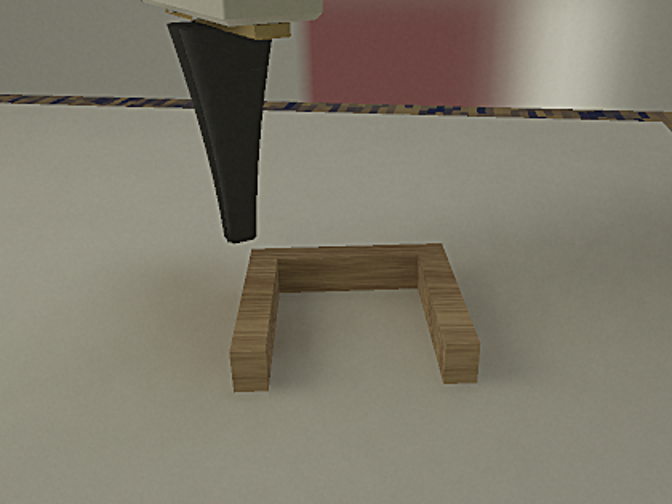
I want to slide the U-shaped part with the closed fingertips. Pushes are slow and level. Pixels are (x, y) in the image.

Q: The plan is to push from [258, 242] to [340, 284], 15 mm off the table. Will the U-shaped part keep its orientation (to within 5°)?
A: No
